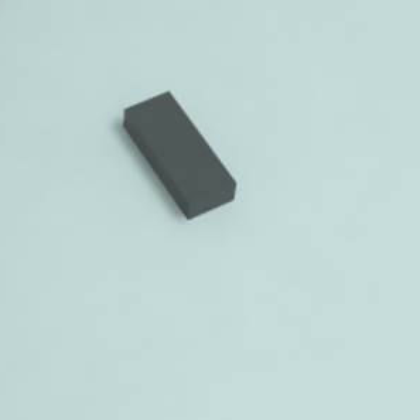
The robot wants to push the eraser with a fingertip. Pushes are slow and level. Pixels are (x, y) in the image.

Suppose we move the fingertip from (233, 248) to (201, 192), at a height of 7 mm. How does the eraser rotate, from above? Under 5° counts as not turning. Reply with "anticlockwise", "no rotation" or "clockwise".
no rotation
